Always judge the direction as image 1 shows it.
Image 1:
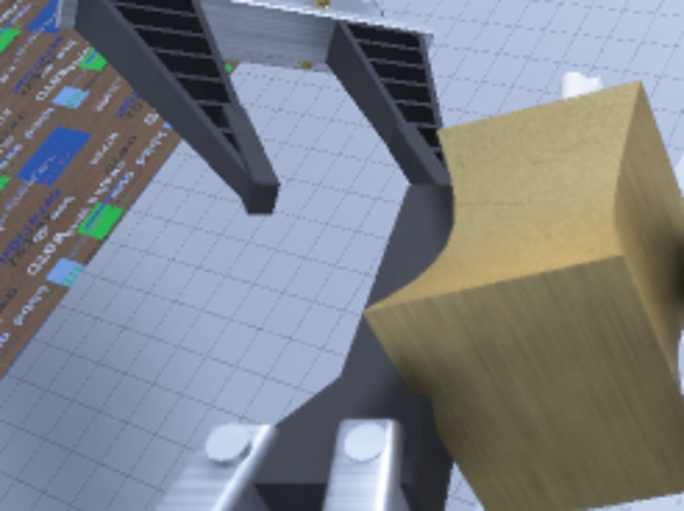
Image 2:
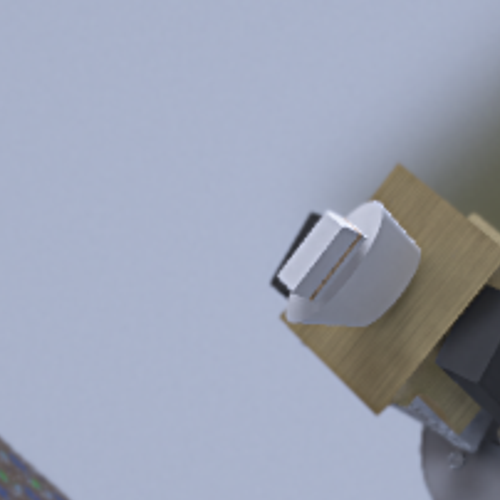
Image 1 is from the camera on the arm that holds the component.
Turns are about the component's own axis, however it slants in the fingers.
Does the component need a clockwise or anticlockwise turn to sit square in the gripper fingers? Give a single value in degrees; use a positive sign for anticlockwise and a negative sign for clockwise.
-16
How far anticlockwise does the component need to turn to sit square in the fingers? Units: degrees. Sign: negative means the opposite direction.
-16
